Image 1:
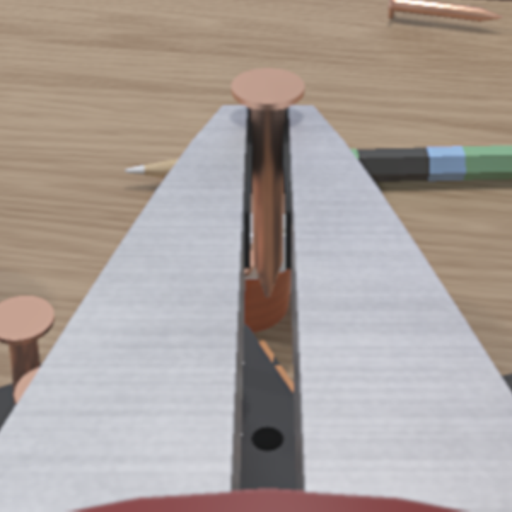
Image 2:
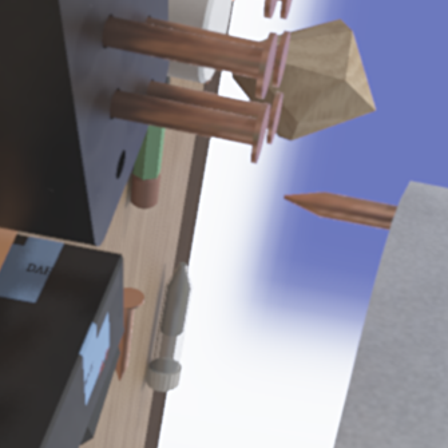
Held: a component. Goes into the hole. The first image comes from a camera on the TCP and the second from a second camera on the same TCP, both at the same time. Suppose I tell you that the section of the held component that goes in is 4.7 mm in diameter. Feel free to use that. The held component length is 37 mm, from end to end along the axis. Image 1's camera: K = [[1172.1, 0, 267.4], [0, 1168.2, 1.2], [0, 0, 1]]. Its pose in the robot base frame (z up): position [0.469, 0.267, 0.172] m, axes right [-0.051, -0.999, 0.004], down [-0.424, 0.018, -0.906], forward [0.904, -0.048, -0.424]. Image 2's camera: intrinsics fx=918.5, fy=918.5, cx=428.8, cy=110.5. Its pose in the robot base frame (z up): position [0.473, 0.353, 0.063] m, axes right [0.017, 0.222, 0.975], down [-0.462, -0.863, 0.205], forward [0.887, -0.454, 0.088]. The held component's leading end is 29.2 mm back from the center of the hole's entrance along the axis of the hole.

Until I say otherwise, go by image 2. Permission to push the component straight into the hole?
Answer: Yes. It's lined up and straight, so push it straight in.
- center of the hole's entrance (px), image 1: [267, 438]
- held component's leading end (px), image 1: [267, 296]
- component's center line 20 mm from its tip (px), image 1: [267, 186]
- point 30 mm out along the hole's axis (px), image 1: [268, 292]
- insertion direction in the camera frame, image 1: [0.00, 0.91, 0.42]
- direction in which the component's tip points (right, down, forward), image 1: [0.00, 0.91, 0.42]
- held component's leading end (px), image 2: [283, 196]
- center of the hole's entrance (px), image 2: [120, 164]
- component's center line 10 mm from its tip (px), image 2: [338, 207]
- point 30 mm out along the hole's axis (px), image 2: [288, 197]
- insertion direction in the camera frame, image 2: [-0.97, -0.21, -0.09]
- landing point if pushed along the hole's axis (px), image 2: [120, 164]
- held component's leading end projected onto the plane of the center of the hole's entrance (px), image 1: [267, 438]
